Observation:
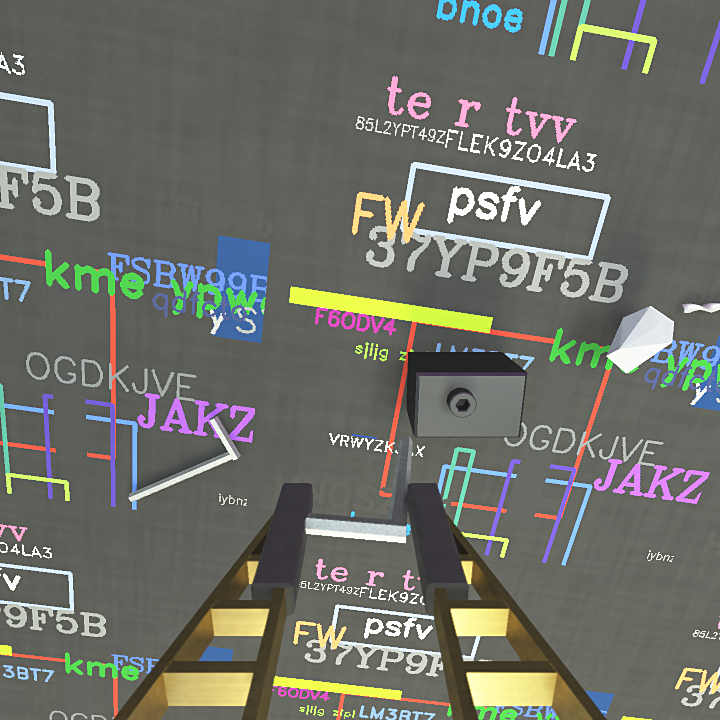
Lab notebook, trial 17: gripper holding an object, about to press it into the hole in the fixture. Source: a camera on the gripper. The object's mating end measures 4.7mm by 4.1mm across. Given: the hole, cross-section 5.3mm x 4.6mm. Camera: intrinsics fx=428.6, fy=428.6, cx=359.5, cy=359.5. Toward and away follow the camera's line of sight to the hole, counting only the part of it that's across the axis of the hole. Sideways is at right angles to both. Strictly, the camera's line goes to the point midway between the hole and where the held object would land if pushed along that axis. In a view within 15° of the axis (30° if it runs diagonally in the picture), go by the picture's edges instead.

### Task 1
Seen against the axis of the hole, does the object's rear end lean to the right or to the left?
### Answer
left
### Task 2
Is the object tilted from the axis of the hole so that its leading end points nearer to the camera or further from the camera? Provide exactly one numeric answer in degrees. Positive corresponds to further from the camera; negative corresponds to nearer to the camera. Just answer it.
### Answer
10
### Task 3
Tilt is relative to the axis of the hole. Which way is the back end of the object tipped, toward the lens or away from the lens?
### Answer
Toward the lens
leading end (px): (406,441)
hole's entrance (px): (463,405)
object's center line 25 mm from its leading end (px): (403,468)
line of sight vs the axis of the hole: 26°
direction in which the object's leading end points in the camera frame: [0.15, -0.16, 0.98]
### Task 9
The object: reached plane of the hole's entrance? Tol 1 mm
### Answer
no
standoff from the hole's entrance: 12 mm
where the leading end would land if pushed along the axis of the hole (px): (403,427)
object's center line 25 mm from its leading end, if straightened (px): (414,478)
